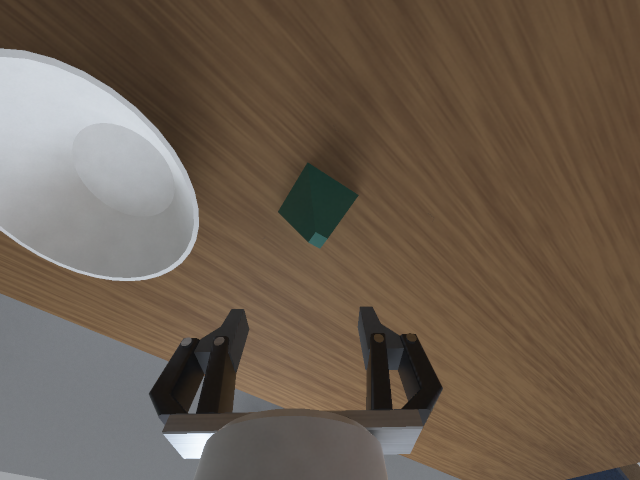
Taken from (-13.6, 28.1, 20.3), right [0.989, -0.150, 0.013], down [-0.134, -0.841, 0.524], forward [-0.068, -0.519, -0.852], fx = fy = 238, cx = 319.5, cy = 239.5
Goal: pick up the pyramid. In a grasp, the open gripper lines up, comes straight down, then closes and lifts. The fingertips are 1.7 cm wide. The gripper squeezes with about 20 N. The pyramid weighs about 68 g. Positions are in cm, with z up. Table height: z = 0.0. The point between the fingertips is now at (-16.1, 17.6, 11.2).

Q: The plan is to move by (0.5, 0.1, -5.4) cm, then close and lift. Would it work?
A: No

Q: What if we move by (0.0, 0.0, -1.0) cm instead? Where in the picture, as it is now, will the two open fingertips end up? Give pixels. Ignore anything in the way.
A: (251, 305) and (356, 303)

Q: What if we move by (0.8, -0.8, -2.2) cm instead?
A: (270, 298) and (365, 297)
